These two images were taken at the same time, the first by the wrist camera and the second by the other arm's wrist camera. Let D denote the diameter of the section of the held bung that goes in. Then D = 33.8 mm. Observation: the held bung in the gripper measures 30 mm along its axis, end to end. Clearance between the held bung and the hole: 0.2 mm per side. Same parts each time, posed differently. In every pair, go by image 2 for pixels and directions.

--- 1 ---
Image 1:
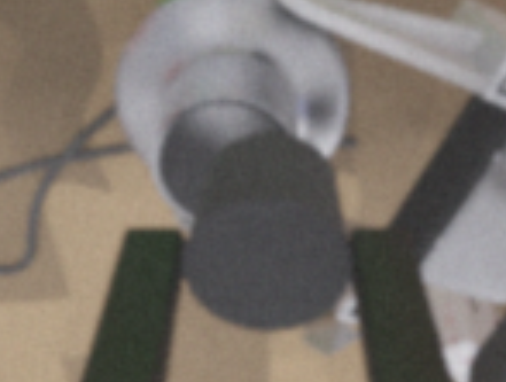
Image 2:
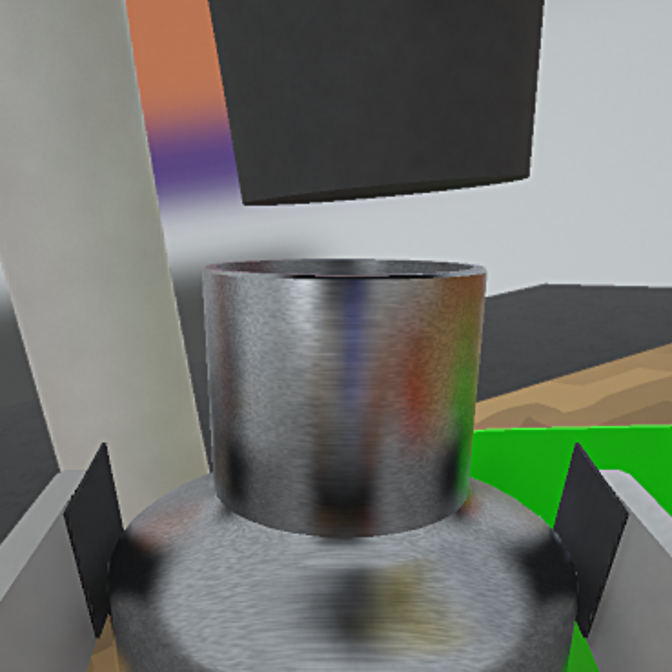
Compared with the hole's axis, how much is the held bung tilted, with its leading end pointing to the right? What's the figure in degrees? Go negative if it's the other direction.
5

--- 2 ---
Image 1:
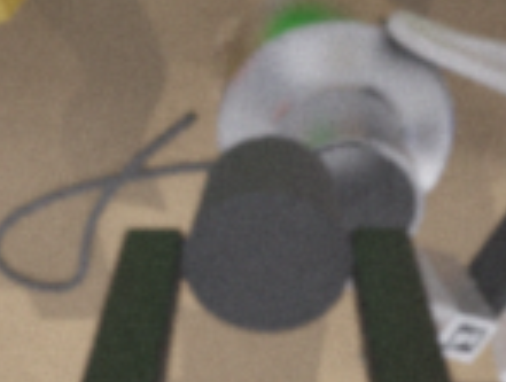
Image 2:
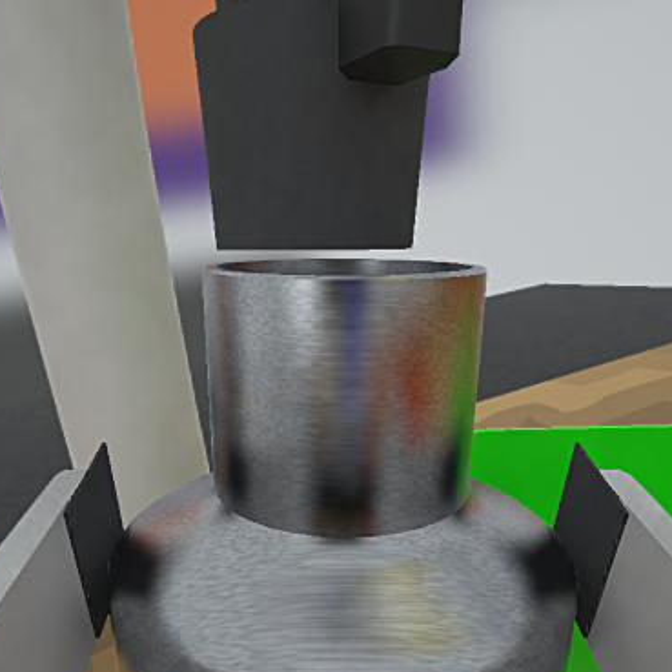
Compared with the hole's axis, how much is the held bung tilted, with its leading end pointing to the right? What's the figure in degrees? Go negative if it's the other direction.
0
